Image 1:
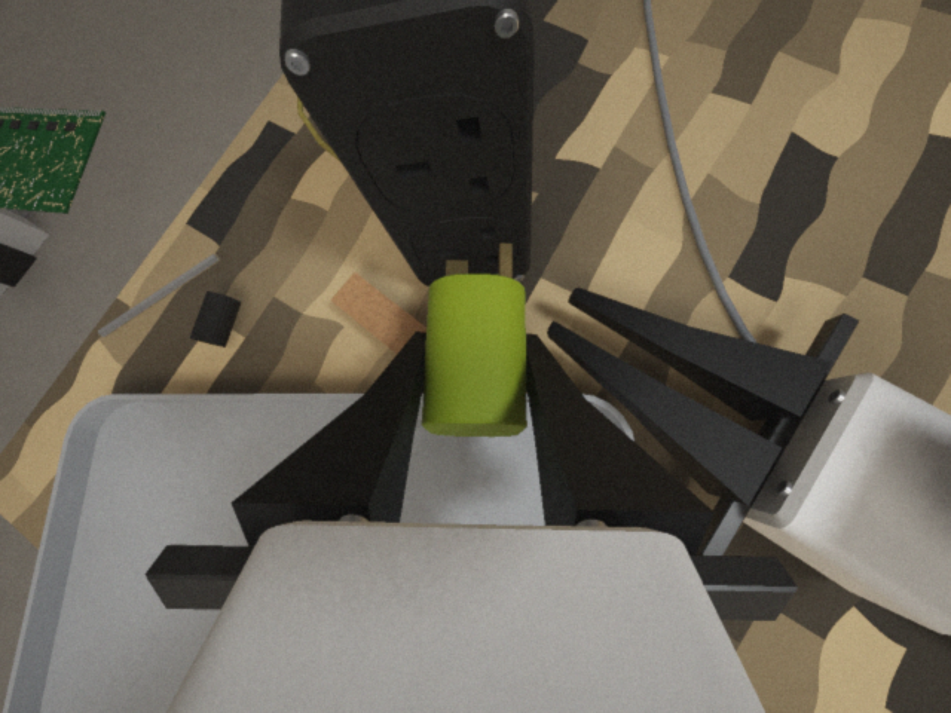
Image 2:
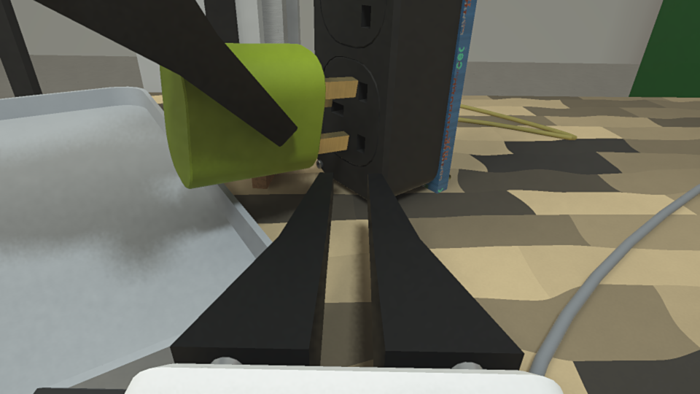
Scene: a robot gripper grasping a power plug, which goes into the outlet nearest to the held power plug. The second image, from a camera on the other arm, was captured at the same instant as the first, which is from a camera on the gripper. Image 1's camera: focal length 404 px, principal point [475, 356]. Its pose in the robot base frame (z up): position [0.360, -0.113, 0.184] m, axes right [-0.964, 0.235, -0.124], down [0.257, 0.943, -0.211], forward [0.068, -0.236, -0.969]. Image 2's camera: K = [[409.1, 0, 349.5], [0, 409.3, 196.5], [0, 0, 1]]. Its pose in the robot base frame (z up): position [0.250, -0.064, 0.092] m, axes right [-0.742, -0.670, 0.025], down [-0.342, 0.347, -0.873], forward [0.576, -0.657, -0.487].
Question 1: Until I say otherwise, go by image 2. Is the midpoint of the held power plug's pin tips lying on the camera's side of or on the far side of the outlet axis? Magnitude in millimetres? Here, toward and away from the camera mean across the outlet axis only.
camera's side, 6.2 mm

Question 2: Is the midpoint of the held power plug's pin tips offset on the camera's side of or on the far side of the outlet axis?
camera's side

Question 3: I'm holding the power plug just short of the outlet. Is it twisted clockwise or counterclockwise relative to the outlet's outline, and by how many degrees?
Clockwise, 7.5 degrees.

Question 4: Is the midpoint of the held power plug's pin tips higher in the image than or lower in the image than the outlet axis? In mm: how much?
higher, 4.0 mm

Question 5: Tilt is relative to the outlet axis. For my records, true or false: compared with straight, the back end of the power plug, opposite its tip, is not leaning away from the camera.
False

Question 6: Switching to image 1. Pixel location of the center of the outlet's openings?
[466, 250]

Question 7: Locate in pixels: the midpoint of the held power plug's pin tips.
[477, 262]

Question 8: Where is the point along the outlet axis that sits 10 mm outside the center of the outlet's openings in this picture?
[468, 273]

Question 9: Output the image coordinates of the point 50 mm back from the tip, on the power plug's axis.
[474, 394]

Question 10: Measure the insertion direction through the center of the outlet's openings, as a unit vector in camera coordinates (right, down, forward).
[-0.07, -0.97, 0.22]

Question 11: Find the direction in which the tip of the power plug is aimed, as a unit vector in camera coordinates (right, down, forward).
[0.02, -0.96, 0.28]

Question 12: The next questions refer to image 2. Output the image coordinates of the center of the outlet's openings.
[347, 113]

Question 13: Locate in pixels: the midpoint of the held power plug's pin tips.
[337, 105]

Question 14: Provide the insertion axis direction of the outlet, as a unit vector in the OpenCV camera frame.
[0.78, -0.29, 0.55]

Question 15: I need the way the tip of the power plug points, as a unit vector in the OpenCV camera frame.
[0.83, -0.19, 0.53]

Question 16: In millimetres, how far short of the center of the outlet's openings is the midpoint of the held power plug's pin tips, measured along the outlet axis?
8.7 mm

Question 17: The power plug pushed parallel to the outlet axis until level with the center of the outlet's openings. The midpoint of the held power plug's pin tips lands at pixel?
[354, 101]

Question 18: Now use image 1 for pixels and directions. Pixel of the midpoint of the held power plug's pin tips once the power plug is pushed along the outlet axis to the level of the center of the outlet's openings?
[475, 241]

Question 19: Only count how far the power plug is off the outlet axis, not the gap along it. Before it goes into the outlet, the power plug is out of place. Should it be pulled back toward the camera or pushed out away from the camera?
Pushed out

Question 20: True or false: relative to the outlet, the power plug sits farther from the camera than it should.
False
